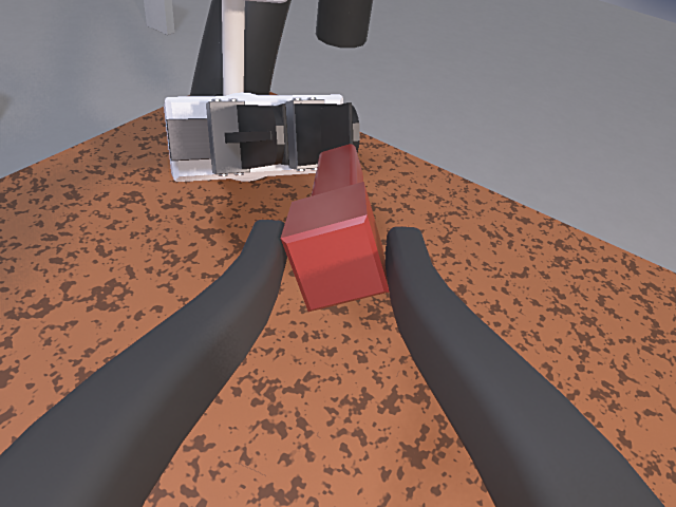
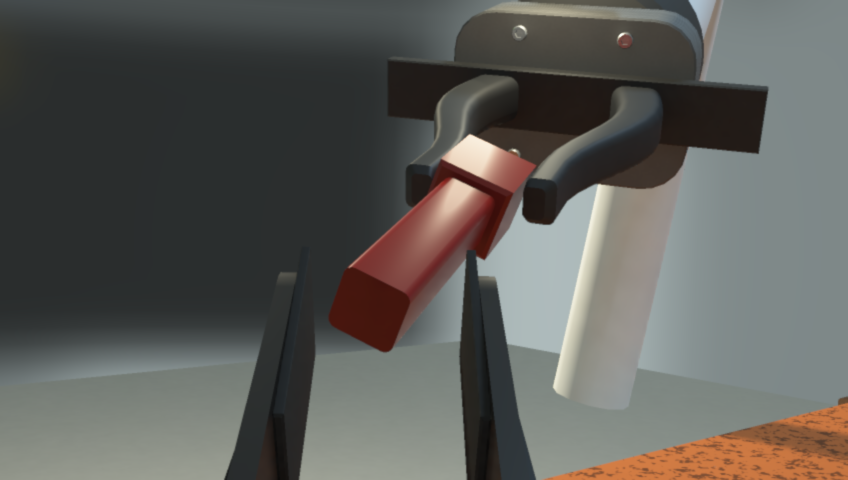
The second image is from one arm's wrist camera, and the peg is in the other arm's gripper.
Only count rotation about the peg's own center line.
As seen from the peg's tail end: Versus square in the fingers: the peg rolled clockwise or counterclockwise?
Counterclockwise
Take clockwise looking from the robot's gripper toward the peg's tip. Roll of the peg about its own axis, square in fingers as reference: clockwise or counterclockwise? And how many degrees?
Counterclockwise, 19 degrees
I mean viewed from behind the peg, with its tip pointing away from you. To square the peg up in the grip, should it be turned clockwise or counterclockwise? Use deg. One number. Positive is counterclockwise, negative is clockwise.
-19
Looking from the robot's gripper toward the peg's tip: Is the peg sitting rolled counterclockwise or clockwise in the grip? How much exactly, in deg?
Counterclockwise, 19 degrees
